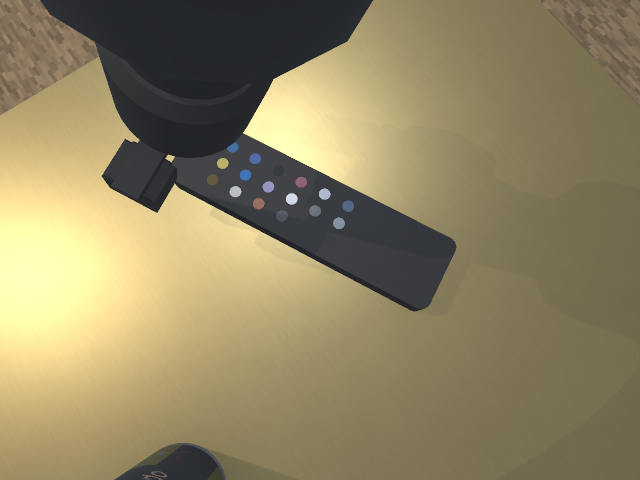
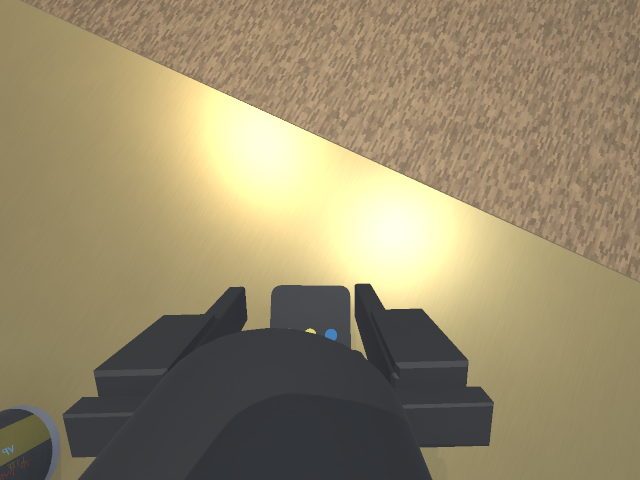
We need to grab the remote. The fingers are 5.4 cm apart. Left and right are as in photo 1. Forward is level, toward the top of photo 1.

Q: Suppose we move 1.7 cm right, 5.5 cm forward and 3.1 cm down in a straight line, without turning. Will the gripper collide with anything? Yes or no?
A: Yes
